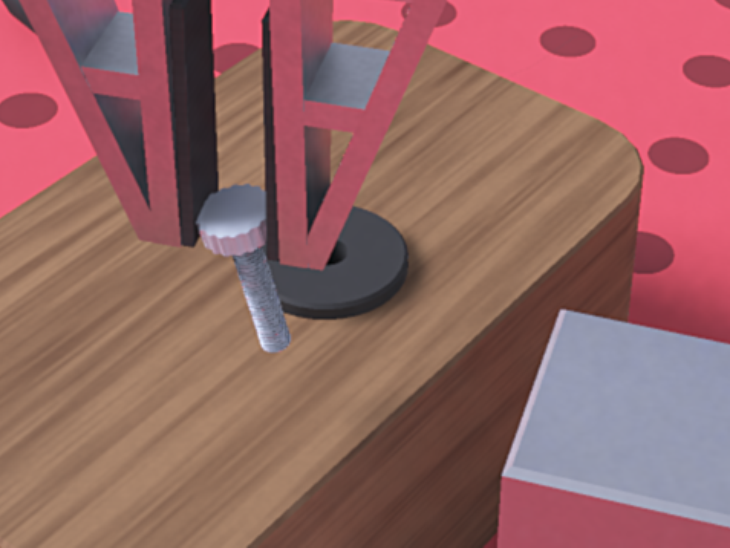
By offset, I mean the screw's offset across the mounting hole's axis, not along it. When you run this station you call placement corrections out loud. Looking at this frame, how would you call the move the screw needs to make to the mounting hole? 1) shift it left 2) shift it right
2

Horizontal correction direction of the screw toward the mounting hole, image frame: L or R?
R

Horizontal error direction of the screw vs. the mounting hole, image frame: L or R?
L

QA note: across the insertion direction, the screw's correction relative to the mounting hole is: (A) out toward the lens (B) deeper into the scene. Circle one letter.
B

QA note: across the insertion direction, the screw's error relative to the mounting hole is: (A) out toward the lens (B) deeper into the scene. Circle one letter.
A

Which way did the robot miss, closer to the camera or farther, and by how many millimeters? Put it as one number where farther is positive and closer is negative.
-21 mm

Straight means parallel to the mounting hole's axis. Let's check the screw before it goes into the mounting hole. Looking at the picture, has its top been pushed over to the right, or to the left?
Left

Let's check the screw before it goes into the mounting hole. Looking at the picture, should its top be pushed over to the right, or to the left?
Right

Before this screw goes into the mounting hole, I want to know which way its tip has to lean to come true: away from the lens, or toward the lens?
Toward the lens

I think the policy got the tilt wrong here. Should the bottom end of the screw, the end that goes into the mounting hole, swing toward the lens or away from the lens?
toward
